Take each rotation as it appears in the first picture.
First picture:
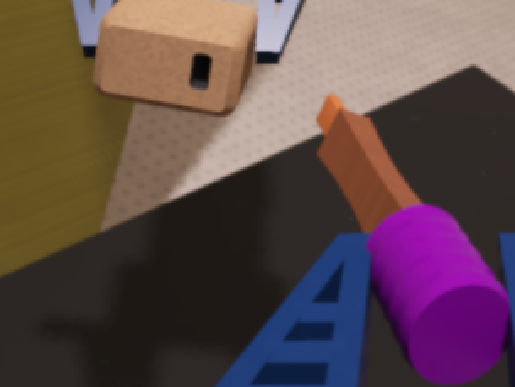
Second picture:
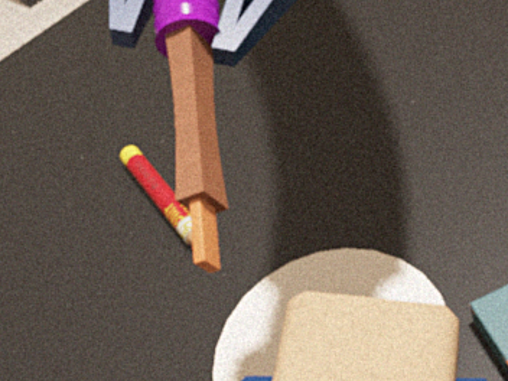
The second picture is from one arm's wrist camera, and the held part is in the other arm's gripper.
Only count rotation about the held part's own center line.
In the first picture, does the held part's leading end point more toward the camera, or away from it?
away
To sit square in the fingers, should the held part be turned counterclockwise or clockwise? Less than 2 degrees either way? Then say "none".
counterclockwise
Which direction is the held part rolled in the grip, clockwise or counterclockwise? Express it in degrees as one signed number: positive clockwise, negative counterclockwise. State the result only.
27.6
